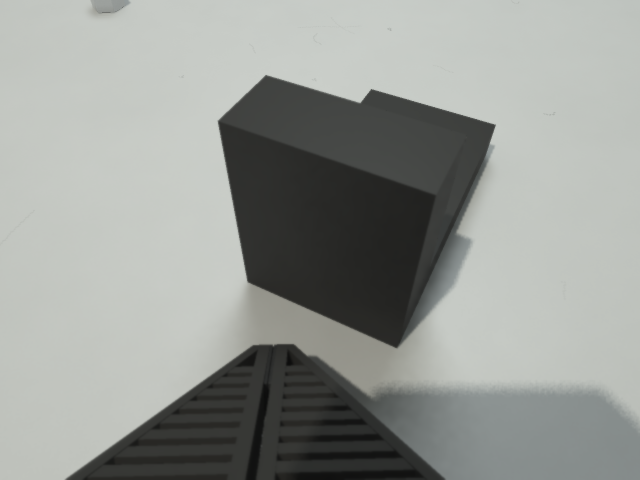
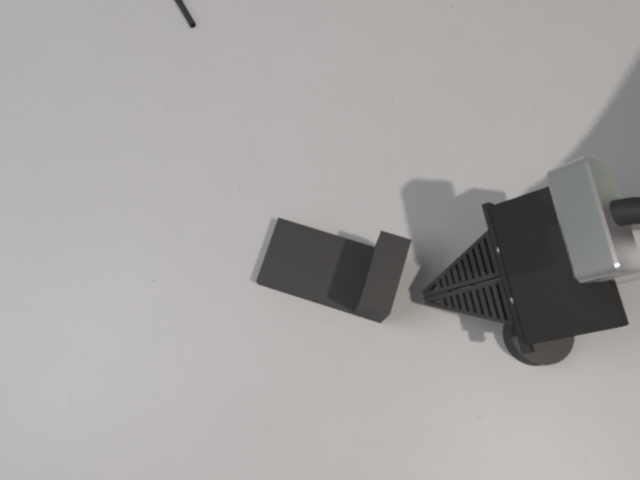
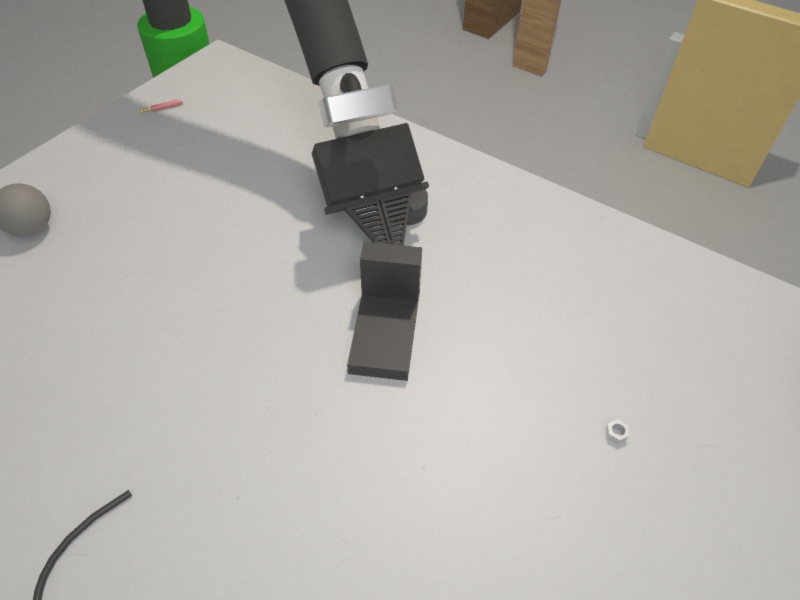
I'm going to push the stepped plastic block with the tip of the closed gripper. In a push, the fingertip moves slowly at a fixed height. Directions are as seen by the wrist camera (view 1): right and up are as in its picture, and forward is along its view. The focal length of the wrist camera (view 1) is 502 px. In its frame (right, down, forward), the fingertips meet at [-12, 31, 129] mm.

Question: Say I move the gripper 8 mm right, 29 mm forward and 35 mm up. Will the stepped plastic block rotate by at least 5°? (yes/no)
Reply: yes

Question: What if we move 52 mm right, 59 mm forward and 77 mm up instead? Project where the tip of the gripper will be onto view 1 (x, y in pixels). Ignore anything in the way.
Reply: [426, 116]

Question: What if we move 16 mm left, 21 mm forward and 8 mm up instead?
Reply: [226, 315]

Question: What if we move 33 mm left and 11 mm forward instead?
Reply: [161, 349]
